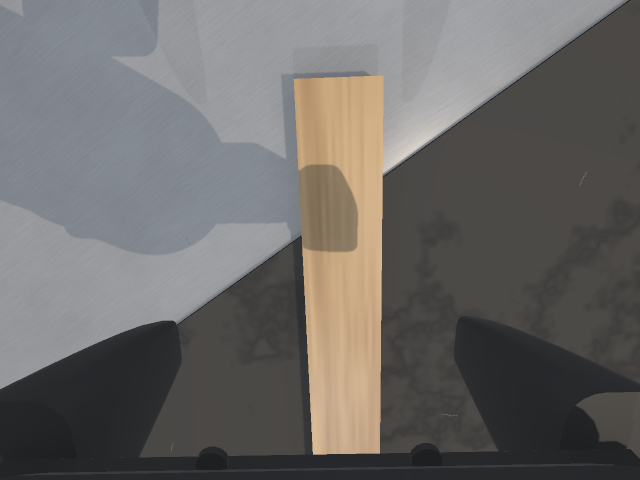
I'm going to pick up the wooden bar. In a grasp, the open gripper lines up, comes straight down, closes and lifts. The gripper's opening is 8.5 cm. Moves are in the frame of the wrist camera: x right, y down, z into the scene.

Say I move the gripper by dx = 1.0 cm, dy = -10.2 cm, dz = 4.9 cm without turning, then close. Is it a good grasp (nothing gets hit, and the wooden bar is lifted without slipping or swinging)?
Yes.

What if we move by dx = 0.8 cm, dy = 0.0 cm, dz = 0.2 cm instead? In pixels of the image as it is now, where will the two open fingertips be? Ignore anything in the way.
(209, 340) and (478, 336)

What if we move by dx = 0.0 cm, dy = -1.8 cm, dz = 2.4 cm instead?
(204, 276) and (431, 273)

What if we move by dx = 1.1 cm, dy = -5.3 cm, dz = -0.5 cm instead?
(211, 167) and (498, 164)

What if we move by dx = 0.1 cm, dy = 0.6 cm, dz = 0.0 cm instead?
(184, 363) and (459, 359)

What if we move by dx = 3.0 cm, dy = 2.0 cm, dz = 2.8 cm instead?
(285, 374) and (506, 371)

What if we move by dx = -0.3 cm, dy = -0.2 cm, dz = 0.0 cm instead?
(171, 334) and (446, 330)

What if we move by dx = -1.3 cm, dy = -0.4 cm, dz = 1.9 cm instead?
(164, 316) and (400, 313)
